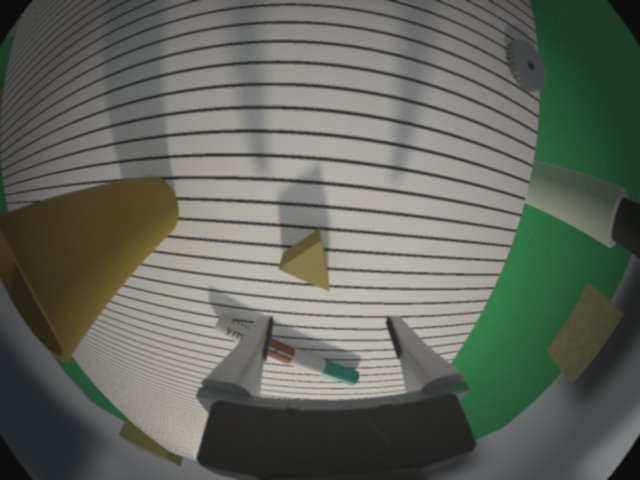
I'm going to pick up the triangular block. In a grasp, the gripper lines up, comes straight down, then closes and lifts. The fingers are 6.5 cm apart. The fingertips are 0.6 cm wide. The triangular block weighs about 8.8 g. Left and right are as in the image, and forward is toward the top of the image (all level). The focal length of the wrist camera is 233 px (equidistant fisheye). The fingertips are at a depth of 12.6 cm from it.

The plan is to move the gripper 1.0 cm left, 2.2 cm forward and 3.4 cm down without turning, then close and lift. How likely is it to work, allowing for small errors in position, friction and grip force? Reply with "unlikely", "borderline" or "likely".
likely

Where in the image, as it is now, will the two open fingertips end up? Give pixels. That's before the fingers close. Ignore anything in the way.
(263, 257) and (363, 259)

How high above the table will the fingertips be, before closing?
0.5 cm
